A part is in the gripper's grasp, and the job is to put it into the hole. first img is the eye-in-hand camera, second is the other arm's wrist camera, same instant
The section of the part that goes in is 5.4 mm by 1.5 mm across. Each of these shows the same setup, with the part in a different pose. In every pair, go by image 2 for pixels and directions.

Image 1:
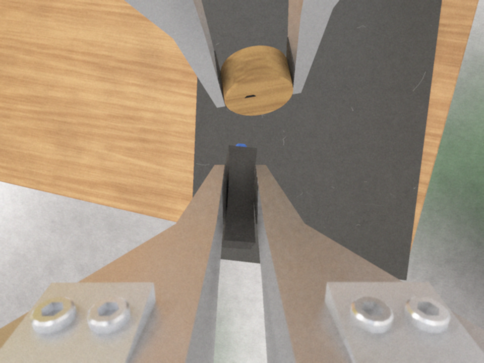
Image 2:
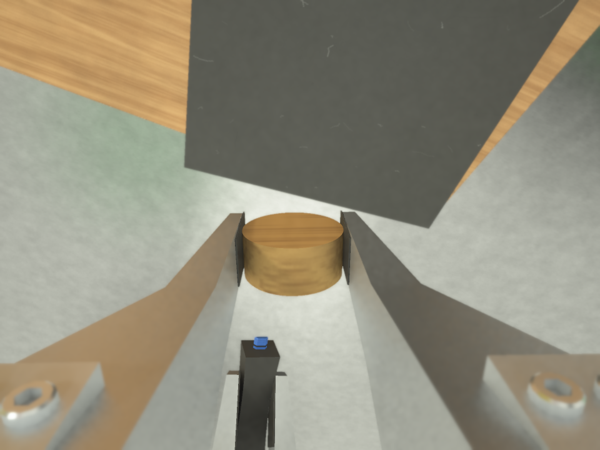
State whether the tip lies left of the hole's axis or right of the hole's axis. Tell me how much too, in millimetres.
Left, 8 mm
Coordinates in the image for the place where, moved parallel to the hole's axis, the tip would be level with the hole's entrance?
x=259, y=277

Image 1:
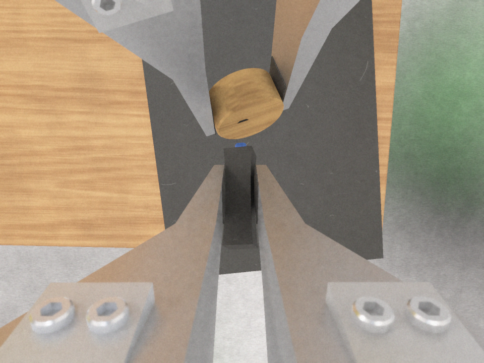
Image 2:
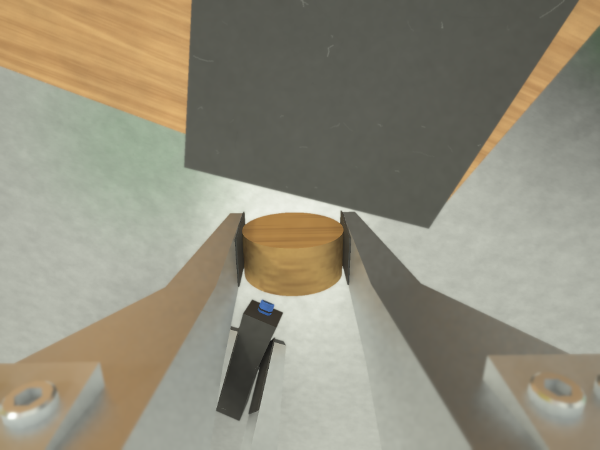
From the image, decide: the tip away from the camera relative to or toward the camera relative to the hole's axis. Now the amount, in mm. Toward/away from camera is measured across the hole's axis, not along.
Away, 1 mm
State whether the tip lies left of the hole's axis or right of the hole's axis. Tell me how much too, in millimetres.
Left, 5 mm
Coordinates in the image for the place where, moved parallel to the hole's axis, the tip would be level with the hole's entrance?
x=266, y=276

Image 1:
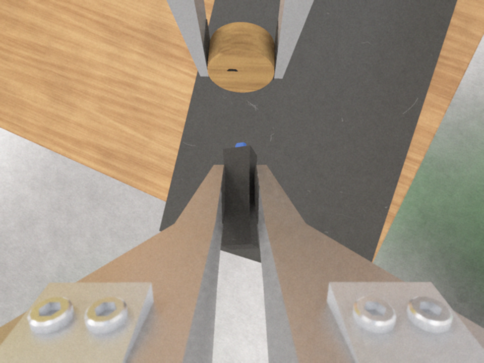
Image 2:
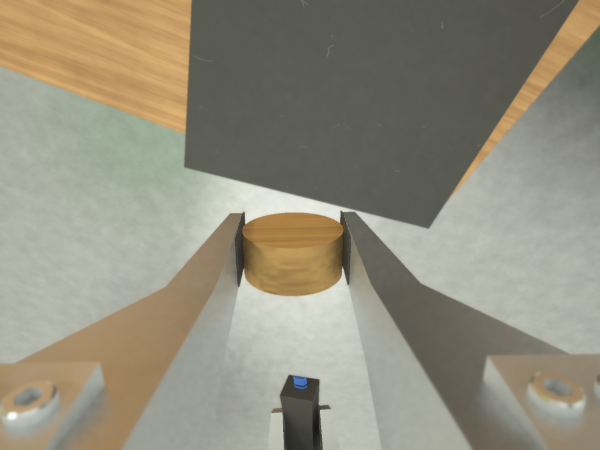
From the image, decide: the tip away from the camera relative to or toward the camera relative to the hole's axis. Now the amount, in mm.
Toward, 2 mm
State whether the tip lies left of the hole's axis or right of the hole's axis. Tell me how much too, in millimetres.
Right, 6 mm
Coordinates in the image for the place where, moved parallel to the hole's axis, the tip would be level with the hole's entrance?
x=298, y=279

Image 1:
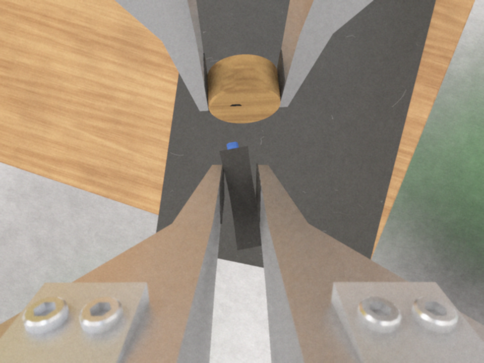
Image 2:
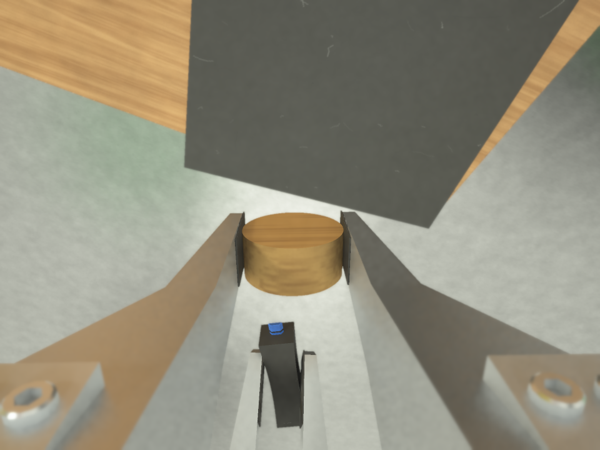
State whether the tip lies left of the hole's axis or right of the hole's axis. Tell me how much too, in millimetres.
Left, 3 mm
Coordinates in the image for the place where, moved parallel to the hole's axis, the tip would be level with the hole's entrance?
x=273, y=277

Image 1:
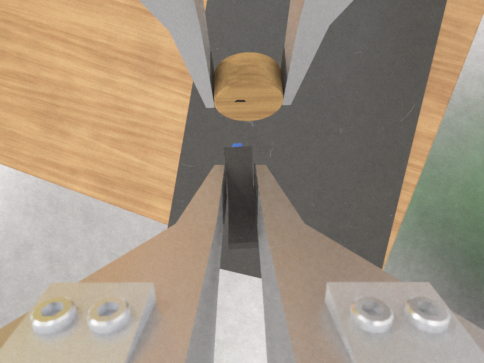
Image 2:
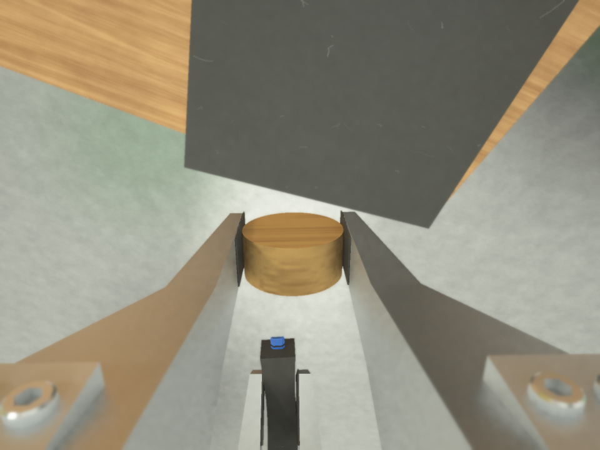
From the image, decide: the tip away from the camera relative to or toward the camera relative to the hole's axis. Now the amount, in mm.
Toward, 1 mm
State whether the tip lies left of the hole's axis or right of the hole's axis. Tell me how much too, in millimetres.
Left, 2 mm
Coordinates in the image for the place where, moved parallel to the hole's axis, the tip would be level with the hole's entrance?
x=275, y=278

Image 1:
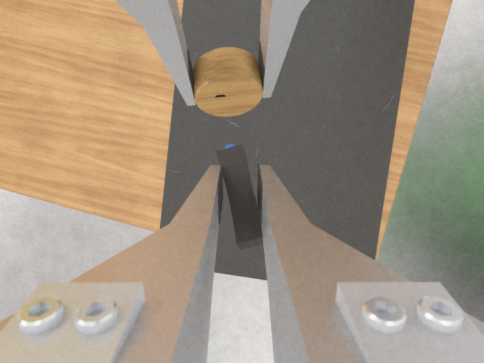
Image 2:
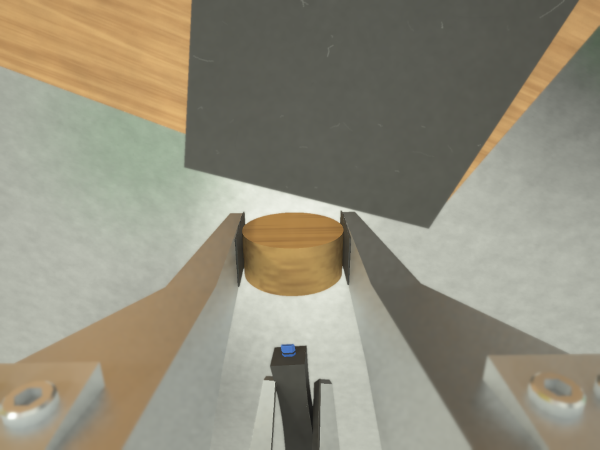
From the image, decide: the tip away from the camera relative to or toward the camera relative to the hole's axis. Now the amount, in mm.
0 mm
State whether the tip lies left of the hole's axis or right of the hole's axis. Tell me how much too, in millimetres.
Right, 2 mm
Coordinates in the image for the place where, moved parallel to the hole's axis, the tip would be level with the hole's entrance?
x=285, y=277
